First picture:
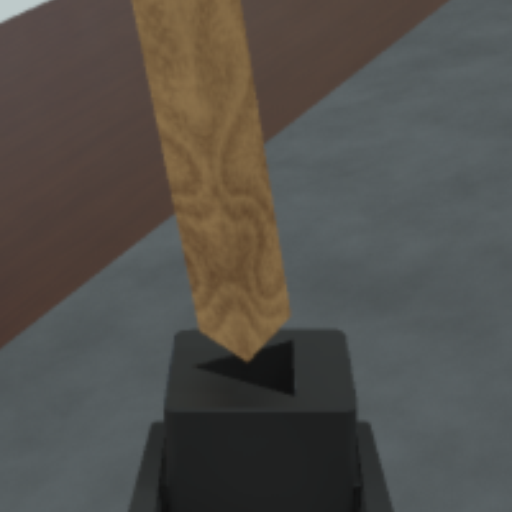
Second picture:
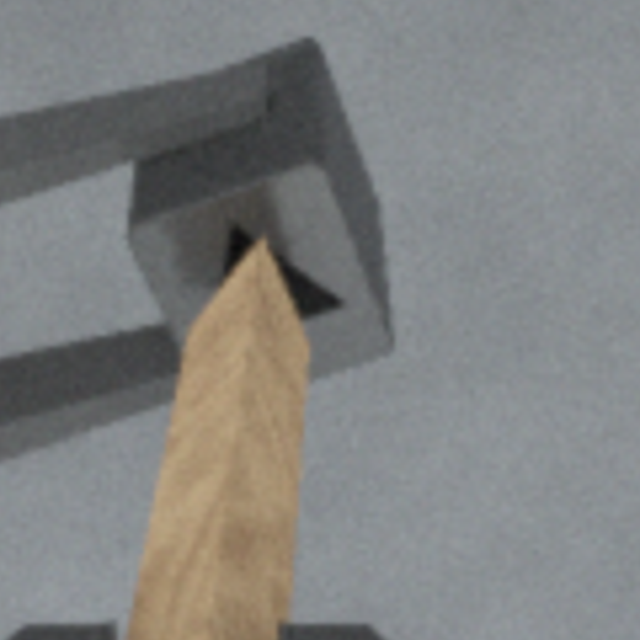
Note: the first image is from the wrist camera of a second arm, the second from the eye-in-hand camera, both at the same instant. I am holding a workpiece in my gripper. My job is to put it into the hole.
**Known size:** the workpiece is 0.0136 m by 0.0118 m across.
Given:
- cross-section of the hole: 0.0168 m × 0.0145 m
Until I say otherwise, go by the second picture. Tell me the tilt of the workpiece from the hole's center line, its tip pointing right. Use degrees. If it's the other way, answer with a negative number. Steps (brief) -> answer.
Tip at (253, 304)
50 mm back along its center line: (222, 527)
If it were straight, that would be at (251, 593)
The difference has a component of 28.6 px left
At about 11.16 px/mm, that's 28.6 / 11.16 = 2.6 mm
Its back end leans asin(2.6 / 50) = 3° that way, so its tip points right
=> 3
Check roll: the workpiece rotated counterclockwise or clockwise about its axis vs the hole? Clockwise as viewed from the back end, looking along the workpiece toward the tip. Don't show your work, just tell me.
clockwise
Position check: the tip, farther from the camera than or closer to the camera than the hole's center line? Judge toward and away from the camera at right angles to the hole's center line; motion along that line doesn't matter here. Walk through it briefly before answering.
The second picture: tip at (253, 304), hole at (263, 294)
The first picture: tip at (246, 335), hole at (260, 365)
Let g be the gap along the axis, d the offset away from the second picture's camera, and s the offset to the right in the second picture
s ≈ -1.0 mm
In the second picture it looks 1.1 mm out along the axis: 0.51 g + 0.86 d = 1.1
In the first picture it looks 4.3 mm out along the axis: 0.87 g - 0.18 d + 0.46 s = 4.3
Solving: g = 5.1 mm, d = -1.8 mm
=> closer
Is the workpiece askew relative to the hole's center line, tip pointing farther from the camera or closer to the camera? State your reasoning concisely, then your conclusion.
If it were straight, the workpiece would be seen about 31° from end-on
It's seen about 23° from end-on
Its back end leans 31 - 23 = 8° closer to the camera, so its tip points farther from the camera
=> farther
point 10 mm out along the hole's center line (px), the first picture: (260, 304)
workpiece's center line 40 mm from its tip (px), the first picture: (195, 57)
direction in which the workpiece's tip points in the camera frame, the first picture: [0.15, 0.89, 0.43]
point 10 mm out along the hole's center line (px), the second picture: (263, 341)
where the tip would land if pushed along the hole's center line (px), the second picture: (253, 280)
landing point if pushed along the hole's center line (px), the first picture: (246, 367)
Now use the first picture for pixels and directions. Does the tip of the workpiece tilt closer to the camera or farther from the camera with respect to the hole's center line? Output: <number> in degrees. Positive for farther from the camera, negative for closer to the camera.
0
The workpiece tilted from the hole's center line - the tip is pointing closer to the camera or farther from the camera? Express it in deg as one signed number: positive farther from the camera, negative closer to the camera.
0
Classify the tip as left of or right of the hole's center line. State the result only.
left
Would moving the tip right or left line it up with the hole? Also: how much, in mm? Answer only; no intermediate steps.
right, 2.0 mm
